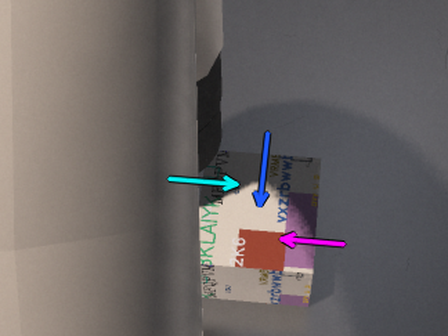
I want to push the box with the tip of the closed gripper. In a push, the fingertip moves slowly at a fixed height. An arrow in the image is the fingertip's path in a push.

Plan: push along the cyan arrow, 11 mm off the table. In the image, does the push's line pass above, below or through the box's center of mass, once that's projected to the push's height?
Above it

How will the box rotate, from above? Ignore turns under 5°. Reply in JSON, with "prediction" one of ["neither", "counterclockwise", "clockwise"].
{"prediction": "clockwise"}
